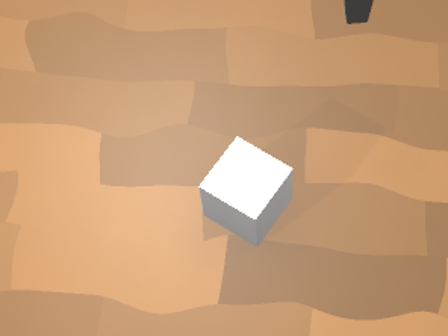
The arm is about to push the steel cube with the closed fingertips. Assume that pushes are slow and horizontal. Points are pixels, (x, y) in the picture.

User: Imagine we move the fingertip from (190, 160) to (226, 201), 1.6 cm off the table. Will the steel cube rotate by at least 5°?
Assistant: Yes.
